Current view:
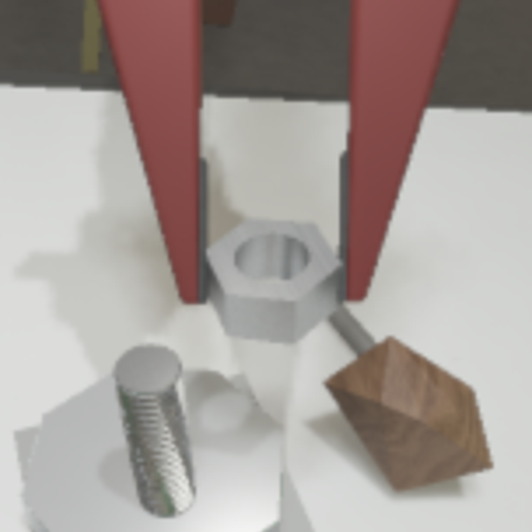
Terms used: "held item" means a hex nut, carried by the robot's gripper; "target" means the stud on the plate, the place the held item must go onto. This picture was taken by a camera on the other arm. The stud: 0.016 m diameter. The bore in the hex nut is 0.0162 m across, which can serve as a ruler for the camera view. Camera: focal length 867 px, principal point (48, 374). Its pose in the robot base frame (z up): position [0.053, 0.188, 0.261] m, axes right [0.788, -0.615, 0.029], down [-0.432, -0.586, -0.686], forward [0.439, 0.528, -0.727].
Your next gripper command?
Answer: Move the hex nut 29 mm left and 16 mm towards the camera. Then push it straight on.
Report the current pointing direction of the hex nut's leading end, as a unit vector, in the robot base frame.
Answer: [0.17, -0.11, -0.98]
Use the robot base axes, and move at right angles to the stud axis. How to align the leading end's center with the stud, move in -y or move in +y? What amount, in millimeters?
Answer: +y, 7 mm
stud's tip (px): (146, 367)
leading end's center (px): (270, 302)
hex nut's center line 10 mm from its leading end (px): (271, 269)
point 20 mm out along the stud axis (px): (137, 305)
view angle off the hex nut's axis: 46.0°
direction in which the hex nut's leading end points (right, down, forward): [0.17, 0.66, 0.73]
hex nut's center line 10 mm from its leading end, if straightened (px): (270, 270)
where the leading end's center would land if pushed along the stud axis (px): (270, 305)
